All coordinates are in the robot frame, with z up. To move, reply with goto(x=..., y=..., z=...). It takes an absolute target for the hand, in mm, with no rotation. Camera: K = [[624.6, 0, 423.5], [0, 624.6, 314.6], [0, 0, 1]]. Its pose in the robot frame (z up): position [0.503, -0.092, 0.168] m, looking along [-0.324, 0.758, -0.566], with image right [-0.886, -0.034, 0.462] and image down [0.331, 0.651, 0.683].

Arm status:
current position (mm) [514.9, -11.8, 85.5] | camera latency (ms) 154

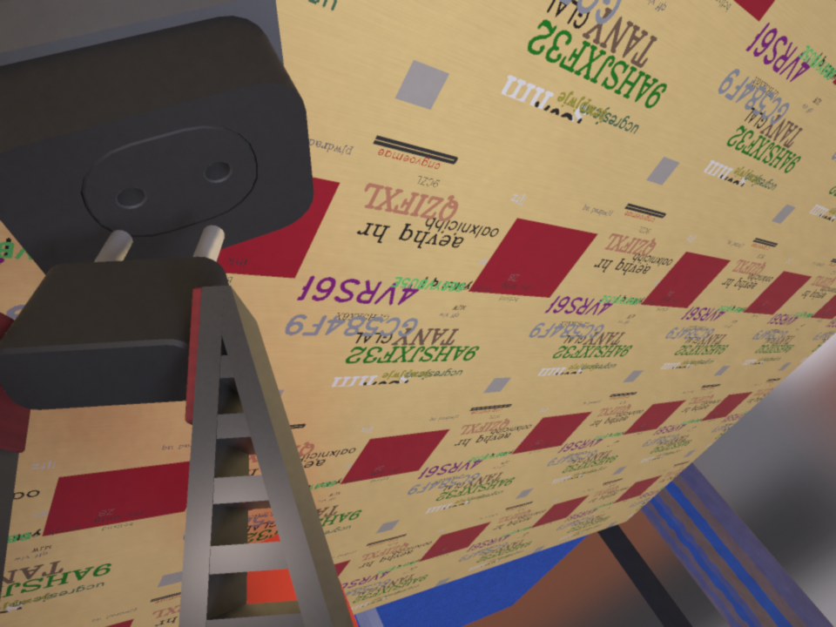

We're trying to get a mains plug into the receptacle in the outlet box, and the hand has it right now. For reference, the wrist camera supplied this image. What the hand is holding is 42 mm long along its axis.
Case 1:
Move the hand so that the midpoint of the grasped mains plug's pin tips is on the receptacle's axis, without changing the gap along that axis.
goto(x=509.7, y=-12.1, z=85.5)
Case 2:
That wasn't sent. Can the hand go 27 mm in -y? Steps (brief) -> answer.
Now at [514.9, -11.8, 85.5]
Move by [0.0, -27.0, 0.0]
x: 514.9 + 0.0 = 514.9
y: -11.8 - 27.0 = -38.8
z: 85.5 + 0.0 = 85.5
=> goto(x=514.9, y=-38.8, z=85.5)
